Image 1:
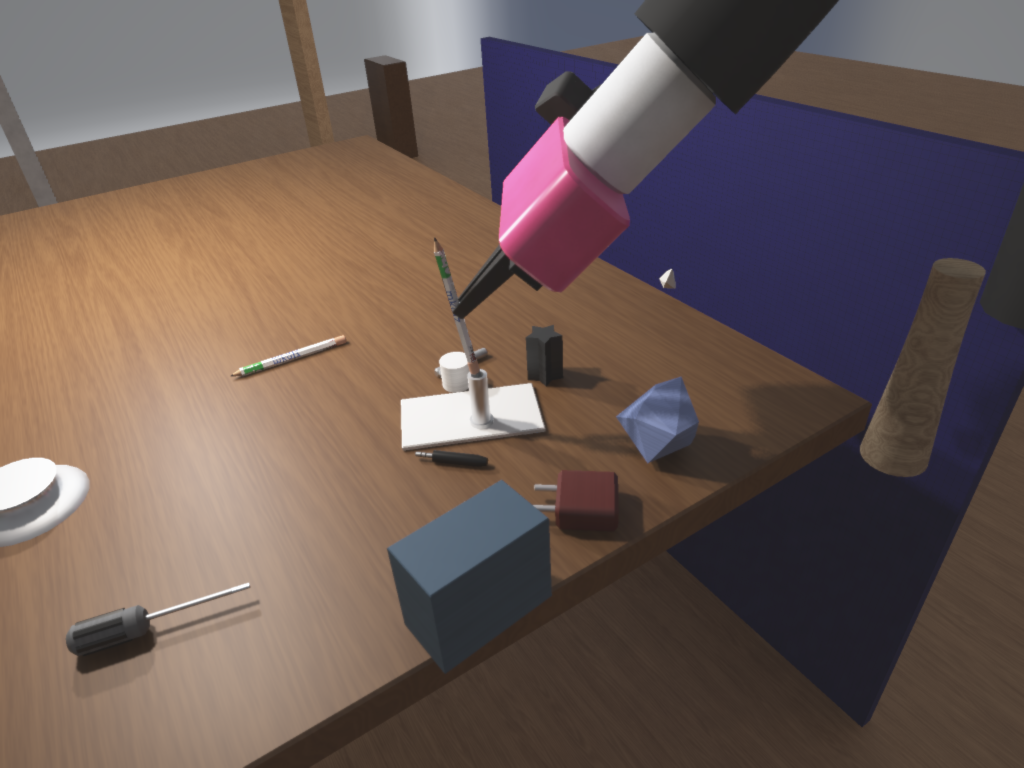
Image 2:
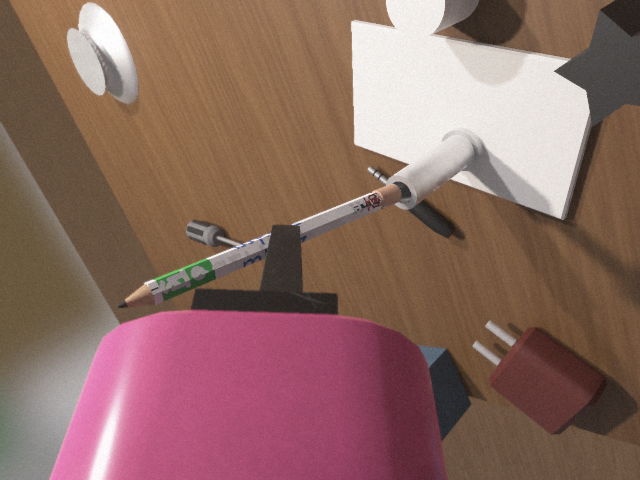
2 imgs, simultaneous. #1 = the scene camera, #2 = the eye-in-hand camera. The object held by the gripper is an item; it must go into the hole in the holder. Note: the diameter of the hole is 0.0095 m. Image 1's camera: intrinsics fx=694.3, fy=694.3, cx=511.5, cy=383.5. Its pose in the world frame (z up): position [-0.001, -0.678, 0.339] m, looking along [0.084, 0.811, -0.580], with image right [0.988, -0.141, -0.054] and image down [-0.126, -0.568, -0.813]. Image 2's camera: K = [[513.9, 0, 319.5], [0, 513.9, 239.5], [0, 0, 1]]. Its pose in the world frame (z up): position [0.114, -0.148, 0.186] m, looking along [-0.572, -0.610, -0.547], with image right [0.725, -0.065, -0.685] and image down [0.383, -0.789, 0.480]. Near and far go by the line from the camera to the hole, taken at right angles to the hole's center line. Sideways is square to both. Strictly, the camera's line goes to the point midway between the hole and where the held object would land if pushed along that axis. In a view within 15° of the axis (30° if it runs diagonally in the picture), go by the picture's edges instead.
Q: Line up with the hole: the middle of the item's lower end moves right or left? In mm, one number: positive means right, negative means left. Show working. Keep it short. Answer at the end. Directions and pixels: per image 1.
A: Leading end at (475, 372), hole at (477, 374)
Gap along the axis ≈ 1.6 mm
Pushed straight in, it lands at (475, 374)
Its miss has a component of 1.4 px left
Scale that way ≈ 1.35 px/mm
Offset = 1.4 / 1.35 = 1.0 mm
Final answer: 1.0
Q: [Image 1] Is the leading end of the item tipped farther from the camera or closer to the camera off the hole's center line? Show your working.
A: If it were straight, the item would be seen about 56° from end-on
It's seen about 61° from end-on
Its tail end leans 61 - 56 = 5° farther from the camera, so its leading end points closer to the camera
Final answer: Closer
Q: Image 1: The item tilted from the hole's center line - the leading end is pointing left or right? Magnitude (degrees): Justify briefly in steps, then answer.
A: Leading end at (475, 372)
50 mm back along its center line: (457, 312)
If it were straight, that would be at (469, 313)
The difference has a component of 11.9 px left
At about 1.43 px/mm, that's 11.9 / 1.43 = 8.3 mm
Its tail end leans asin(8.3 / 50) = 10° that way, so its leading end points right
Final answer: 10° right
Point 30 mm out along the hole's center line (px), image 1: (473, 340)
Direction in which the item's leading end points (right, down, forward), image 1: [0.23, 0.83, 0.52]
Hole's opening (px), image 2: (401, 192)
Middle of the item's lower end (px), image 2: (396, 192)
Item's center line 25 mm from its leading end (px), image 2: (345, 213)
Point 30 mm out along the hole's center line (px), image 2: (349, 229)
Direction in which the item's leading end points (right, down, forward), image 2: [0.80, -0.34, 0.50]
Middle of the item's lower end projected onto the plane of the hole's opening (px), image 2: (398, 190)
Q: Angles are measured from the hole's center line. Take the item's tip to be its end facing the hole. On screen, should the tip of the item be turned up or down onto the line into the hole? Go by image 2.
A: up
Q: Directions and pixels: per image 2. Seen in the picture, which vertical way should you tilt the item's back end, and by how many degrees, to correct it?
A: Down, 10°
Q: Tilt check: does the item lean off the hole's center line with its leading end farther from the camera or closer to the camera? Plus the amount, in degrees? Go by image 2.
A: 3° closer
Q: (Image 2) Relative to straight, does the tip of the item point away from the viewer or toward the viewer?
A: toward
